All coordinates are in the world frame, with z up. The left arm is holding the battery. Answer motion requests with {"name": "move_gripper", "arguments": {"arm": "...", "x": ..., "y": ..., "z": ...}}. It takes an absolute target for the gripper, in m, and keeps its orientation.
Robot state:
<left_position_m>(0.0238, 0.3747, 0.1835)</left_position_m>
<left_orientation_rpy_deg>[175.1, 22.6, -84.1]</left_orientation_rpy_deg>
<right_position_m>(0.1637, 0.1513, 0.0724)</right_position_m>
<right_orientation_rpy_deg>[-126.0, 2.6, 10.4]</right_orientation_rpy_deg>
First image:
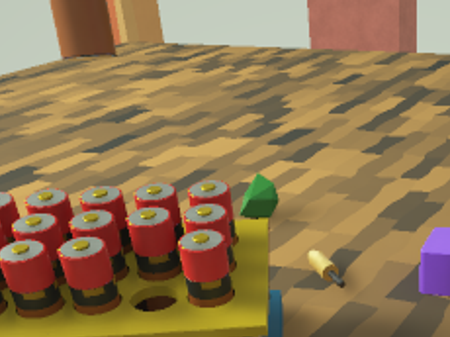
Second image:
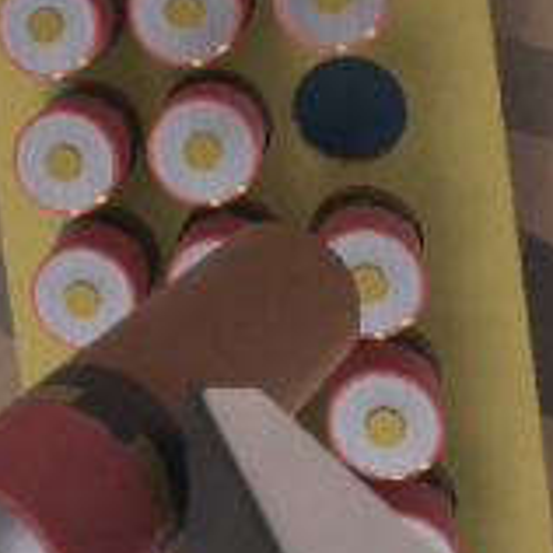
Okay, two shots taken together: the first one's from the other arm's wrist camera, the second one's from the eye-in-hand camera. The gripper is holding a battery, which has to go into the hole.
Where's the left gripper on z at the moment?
0.1835
